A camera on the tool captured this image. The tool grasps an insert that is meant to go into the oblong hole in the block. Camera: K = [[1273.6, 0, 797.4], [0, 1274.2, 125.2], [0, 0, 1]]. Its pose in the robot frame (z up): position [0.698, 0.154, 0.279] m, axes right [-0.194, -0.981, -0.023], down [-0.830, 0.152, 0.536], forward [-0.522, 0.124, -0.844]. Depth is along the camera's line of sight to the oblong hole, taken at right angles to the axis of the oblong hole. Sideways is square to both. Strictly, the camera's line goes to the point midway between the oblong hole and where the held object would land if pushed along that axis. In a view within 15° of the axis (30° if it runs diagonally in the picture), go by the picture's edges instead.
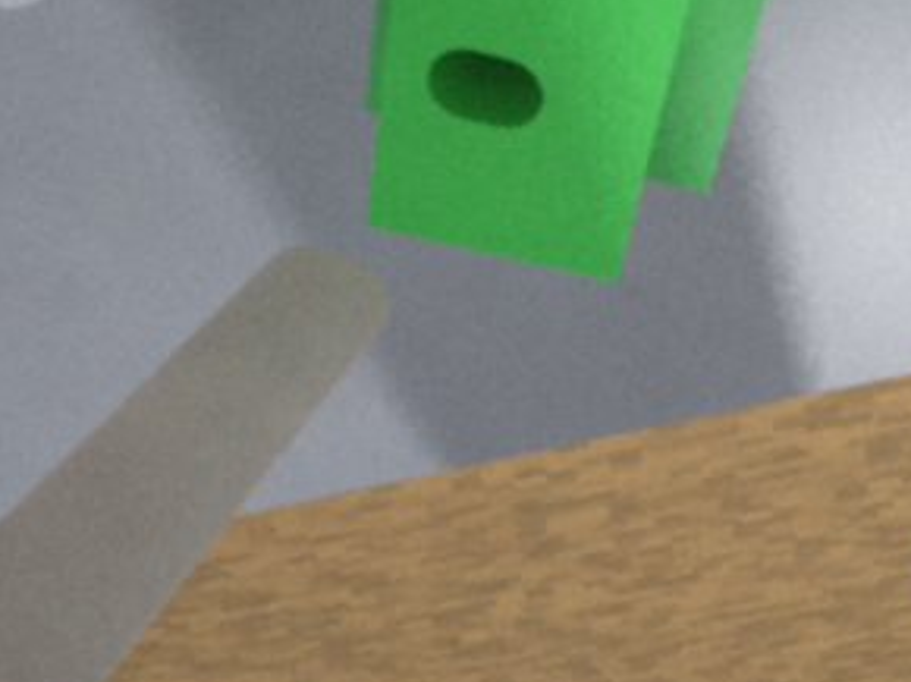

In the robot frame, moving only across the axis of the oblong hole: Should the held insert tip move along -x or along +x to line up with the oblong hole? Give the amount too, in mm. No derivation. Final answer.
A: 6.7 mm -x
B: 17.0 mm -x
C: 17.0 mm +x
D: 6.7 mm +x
D

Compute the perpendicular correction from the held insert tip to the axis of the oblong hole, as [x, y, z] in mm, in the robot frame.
[6.7, -14.7, 0.0]

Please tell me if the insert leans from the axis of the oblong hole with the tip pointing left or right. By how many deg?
9.4 deg right

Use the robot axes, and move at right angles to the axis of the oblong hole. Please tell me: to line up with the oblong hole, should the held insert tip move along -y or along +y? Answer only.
-y

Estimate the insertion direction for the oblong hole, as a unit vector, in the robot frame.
[0.00, 0.00, -1.00]

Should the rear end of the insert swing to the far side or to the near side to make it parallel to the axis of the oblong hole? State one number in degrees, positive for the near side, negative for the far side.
-5.9

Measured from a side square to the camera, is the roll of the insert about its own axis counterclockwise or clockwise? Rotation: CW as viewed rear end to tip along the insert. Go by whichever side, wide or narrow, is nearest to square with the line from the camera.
counterclockwise

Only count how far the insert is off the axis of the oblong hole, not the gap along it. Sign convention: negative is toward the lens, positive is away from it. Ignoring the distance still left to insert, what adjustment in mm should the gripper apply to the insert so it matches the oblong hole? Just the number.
-14.6

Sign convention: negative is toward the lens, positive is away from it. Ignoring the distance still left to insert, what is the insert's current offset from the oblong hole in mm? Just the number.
14.6
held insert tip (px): (328, 292)
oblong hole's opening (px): (485, 89)
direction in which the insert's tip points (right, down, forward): [0.12, -0.38, 0.92]
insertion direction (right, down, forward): [0.02, -0.54, 0.84]
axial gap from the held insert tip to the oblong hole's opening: 33.7 mm
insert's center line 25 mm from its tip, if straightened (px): (250, 441)
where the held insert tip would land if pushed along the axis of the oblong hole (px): (405, 143)
